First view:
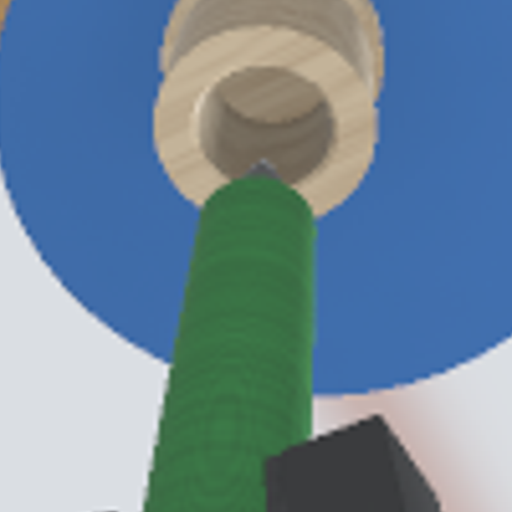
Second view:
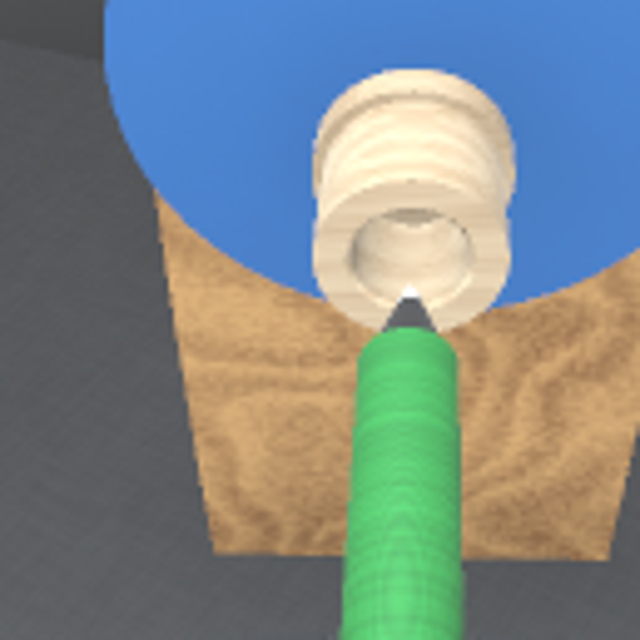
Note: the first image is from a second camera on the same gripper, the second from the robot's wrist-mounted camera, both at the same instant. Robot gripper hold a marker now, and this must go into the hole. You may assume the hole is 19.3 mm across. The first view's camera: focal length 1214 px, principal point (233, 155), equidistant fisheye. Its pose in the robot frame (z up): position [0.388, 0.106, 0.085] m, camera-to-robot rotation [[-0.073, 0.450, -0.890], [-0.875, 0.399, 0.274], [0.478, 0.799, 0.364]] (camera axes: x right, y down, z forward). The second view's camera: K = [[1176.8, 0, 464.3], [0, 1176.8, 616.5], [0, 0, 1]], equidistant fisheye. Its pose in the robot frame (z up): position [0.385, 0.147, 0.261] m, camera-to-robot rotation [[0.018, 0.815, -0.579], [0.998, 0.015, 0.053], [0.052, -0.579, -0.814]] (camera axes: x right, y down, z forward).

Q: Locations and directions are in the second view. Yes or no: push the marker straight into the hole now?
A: Yes. It's lined up and straight, so slide it straight in.
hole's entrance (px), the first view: (264, 131)
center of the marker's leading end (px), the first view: (263, 163)
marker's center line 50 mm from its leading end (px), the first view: (239, 393)
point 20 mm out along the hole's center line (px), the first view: (256, 200)
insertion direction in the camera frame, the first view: [0.07, -0.45, 0.89]
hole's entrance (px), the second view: (411, 261)
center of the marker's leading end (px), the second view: (410, 289)
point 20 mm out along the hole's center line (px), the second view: (409, 343)
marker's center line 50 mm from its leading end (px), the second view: (404, 543)
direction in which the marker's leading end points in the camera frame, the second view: [-0.01, -0.82, 0.58]
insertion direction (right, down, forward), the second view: [-0.02, -0.82, 0.58]
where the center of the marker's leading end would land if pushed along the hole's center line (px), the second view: (411, 256)
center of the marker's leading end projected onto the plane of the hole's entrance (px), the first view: (267, 136)

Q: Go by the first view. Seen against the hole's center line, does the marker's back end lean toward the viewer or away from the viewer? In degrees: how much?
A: 0°
